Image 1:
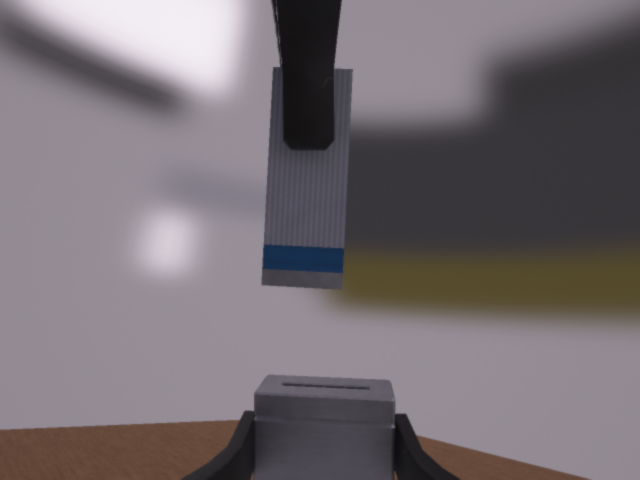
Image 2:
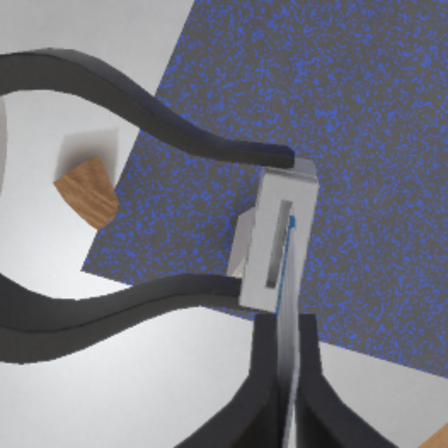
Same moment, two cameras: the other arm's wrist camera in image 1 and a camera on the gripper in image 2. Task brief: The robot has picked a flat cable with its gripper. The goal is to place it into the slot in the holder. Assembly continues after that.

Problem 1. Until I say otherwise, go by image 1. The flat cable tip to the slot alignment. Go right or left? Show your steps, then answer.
Tip at (301,287), slot at (325,385)
Gap along the axis ≈ 23.4 mm
Pushed straight in, it lands at (300,384)
Its miss has a component of 25.3 px left
Scale that way ≈ 4.15 px/mm
Offset = 25.3 / 4.15 = 6.1 mm
So: right

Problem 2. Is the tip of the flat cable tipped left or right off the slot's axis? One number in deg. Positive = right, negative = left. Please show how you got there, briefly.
Tip at (301,287)
30 mm back along its center line: (307,164)
If it were straight, that would be at (303,164)
The difference has a component of 4.6 px right
At about 4.09 px/mm, that's 4.6 / 4.09 = 1.1 mm
Its tail end leans asin(1.1 / 30) = 2° that way, so its tip points left
So: -2

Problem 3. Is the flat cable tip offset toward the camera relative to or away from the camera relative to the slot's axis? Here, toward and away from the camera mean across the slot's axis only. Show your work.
Image 1: tip at (301,287), slot at (325,385)
Image 2: tip at (285,257), slot at (278,245)
Let g be the gap along the axis, d the offset away from image 1's camera, and s the offset to the right in image 1
s ≈ -6.1 mm
In image 1 it looks 22.3 mm out along the axis: 0.94 g + 0.33 d + 0.01 s = 22.3
In image 2 it looks 1.3 mm across the axis (right is positive): 1.0 d - 0.06 s = 1.3
Solving: g = 23.5 mm, d = 0.9 mm
So: away

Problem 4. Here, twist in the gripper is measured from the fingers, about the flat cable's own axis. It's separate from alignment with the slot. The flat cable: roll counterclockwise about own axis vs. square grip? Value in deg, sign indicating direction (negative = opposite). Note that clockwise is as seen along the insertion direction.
-9

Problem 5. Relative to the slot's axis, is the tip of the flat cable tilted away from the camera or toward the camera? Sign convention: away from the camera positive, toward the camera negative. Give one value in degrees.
0

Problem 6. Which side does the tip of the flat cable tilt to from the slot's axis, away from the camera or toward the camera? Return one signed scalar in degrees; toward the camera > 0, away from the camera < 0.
0
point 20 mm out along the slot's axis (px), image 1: (326,302)
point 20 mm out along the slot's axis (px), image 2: (278,280)
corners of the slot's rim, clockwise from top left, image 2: (282,200), (291,202), (275,289), (266,287)
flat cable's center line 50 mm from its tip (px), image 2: (285,426)
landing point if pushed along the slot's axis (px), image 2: (284,219)

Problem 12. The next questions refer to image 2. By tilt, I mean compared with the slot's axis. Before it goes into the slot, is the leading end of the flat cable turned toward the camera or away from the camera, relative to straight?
toward

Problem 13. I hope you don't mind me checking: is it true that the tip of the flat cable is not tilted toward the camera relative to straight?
No

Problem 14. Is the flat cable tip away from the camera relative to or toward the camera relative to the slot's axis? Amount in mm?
toward, 6.0 mm

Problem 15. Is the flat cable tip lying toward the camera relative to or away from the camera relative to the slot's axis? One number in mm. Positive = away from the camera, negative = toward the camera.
-6.0
